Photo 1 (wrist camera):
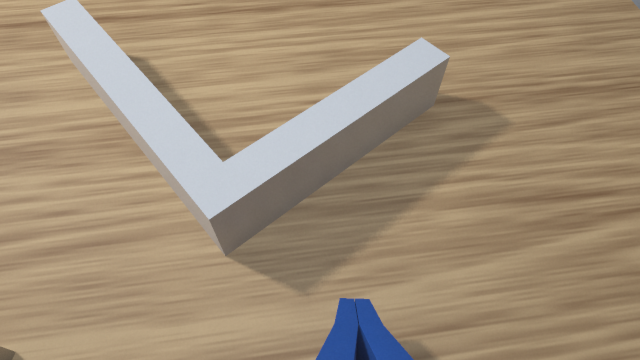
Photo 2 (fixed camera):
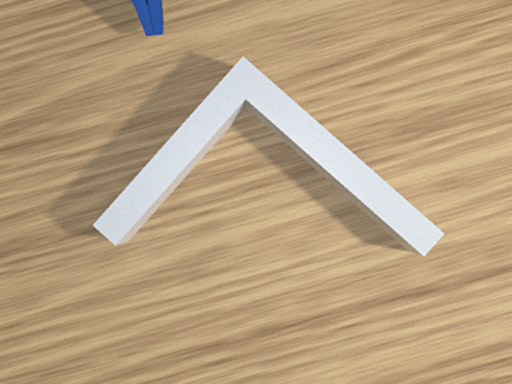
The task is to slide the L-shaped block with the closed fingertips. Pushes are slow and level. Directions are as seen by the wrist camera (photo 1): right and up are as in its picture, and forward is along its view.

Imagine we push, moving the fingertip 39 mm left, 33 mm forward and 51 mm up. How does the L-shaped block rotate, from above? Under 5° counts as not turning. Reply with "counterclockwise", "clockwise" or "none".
none

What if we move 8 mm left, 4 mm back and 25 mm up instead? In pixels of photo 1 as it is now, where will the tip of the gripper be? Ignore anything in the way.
(329, 238)
